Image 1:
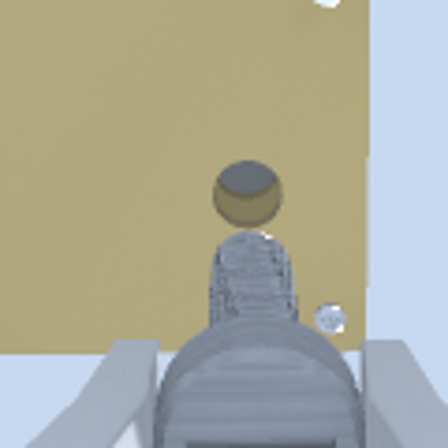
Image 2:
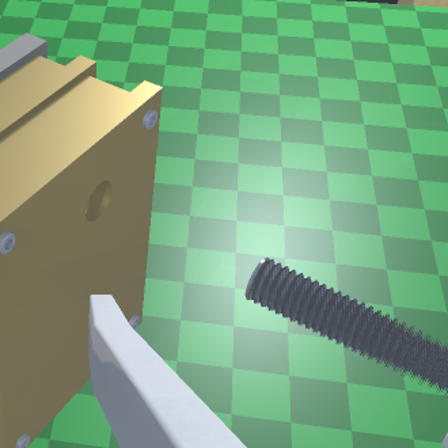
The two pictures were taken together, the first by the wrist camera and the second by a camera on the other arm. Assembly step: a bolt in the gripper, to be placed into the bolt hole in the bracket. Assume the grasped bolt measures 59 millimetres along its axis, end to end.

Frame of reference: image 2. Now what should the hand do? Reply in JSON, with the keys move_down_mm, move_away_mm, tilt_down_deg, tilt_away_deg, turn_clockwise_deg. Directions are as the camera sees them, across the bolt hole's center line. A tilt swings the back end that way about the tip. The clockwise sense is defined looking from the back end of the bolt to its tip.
{"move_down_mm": 0.0, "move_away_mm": 0.0, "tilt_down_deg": 0, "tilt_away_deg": 0, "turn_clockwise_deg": 0}

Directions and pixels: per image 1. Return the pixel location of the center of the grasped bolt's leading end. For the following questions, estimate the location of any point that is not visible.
(250, 269)

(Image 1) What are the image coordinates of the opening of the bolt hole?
(247, 194)

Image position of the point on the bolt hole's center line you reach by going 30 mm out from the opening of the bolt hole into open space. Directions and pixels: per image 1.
(250, 247)

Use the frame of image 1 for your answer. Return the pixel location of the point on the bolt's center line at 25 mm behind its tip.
(254, 332)

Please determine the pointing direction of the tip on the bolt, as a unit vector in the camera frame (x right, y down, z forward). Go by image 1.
[-0.03, -0.27, 0.96]

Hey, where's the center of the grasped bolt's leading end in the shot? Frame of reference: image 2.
(256, 277)

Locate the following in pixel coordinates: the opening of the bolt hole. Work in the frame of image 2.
(99, 201)

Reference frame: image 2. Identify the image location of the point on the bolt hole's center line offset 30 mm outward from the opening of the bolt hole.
(213, 257)

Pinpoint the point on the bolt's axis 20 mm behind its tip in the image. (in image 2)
(348, 322)

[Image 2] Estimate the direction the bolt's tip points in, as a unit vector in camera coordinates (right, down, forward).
[-0.79, -0.42, 0.45]

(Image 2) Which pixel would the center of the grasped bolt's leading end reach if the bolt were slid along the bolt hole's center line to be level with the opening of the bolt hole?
(99, 201)

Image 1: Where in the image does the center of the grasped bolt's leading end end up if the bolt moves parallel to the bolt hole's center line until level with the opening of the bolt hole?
(247, 195)
